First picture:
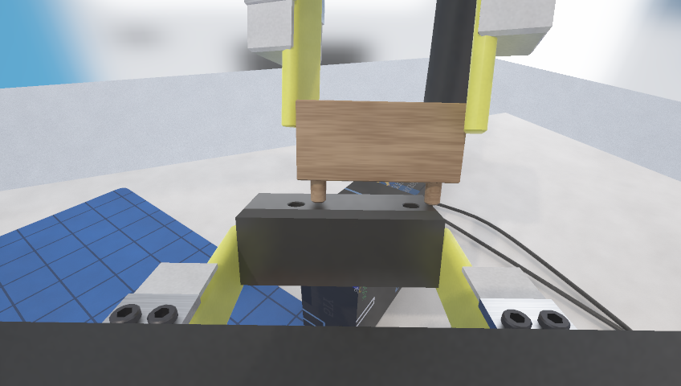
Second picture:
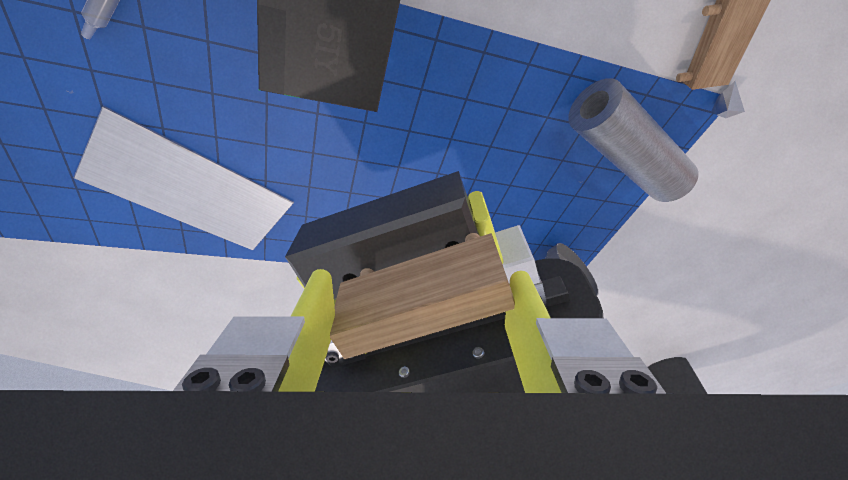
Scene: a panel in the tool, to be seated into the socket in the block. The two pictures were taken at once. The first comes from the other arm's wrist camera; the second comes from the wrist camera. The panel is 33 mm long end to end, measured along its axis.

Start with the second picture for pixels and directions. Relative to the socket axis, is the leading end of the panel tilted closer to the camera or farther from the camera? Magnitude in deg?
0°

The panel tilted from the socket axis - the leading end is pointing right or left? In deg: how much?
1° left

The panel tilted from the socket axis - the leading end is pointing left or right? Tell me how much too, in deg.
1° left

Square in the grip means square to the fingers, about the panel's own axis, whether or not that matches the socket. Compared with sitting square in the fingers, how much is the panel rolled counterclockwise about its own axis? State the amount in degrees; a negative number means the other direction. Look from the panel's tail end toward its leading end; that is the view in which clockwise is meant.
21

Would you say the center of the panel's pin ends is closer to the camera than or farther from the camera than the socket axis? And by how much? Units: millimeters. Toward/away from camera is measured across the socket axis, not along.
4.0 mm closer

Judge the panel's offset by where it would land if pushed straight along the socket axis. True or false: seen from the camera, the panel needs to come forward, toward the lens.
False

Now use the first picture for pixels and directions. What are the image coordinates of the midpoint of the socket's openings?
[353, 204]

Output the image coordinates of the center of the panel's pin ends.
[375, 202]

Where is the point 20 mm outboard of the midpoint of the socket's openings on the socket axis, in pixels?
[355, 144]

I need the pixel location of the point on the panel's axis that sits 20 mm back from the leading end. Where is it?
[378, 143]

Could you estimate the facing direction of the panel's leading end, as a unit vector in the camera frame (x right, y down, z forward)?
[-0.02, 0.96, 0.27]

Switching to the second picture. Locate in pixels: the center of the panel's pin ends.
[419, 256]

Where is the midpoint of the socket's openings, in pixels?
[400, 264]

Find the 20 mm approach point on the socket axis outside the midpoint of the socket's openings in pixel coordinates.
[397, 301]

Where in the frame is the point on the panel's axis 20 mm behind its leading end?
[420, 292]

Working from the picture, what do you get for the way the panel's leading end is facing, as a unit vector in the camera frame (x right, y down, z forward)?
[-0.02, -0.51, 0.86]

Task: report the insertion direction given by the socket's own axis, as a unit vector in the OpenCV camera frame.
[-0.01, -0.50, 0.86]

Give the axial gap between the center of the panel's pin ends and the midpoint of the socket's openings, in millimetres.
0.6

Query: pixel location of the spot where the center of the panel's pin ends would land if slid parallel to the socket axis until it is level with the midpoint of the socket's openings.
[419, 255]

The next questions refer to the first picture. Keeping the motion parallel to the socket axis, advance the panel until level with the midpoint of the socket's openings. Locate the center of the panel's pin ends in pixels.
[375, 204]

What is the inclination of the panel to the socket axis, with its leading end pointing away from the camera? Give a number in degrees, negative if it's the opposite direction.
1
